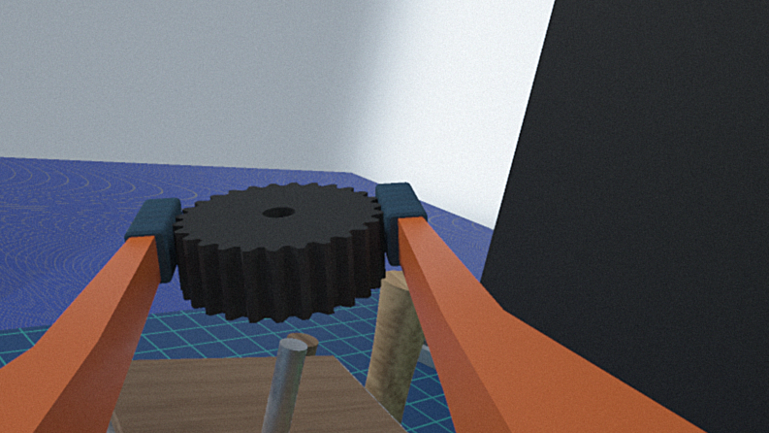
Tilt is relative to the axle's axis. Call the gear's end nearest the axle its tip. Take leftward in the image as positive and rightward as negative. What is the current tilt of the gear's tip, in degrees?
-15°
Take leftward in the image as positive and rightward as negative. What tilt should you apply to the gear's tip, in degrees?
15°
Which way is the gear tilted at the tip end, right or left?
Right
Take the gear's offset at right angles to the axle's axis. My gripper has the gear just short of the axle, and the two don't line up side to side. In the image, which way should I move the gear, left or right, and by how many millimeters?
Right, 4.4 mm
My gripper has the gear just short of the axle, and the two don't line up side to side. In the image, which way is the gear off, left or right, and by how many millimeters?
Left, 4.4 mm
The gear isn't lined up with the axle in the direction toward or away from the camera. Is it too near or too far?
Too far
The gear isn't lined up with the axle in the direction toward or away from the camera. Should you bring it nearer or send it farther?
Nearer
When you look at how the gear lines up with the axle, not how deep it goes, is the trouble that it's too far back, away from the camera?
Yes
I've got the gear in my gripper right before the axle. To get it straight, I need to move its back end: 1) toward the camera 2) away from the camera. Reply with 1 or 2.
2
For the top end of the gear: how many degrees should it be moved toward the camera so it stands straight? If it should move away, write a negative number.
-6°
